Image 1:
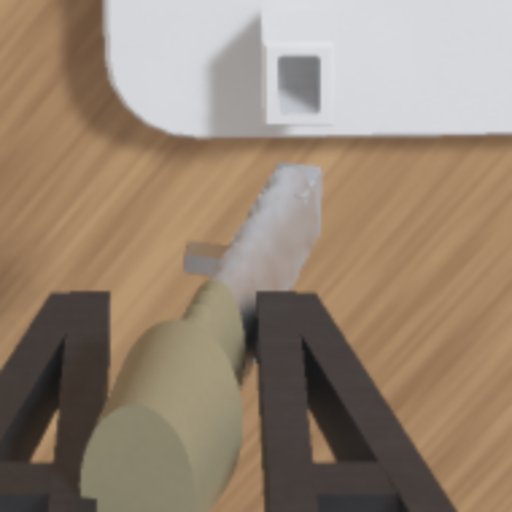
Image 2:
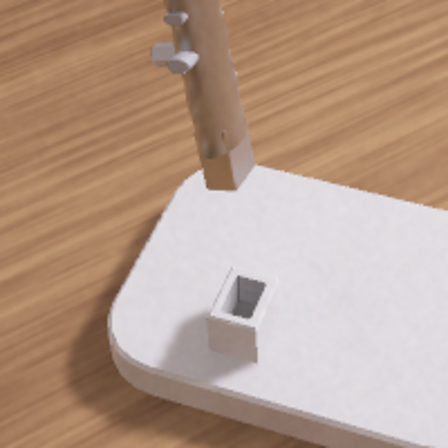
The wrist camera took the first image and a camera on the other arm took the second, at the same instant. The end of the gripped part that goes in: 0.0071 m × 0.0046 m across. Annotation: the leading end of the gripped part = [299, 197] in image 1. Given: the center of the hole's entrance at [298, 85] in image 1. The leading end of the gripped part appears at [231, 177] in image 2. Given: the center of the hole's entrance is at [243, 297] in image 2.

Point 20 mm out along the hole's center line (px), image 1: [309, 179]
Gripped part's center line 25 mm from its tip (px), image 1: [246, 294]
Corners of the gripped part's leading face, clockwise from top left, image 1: [277, 161], [322, 166], [320, 234], [275, 229]
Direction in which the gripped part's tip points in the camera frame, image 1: [0.24, -0.11, 0.96]
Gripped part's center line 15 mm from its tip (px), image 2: [209, 78]
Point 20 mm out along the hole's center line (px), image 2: [239, 205]
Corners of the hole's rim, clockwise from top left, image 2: [236, 275], [267, 283], [250, 319], [219, 311]
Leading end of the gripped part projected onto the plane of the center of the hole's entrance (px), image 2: [236, 292]
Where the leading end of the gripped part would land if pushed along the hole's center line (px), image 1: [287, 80]
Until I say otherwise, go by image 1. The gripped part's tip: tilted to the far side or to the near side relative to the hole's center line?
Far side
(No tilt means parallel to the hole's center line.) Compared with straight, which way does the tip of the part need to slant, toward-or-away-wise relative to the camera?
Toward the camera
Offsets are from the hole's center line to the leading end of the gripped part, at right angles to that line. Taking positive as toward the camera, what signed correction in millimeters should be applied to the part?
-0.7 mm
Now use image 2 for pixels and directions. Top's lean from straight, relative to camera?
16° away from the camera.
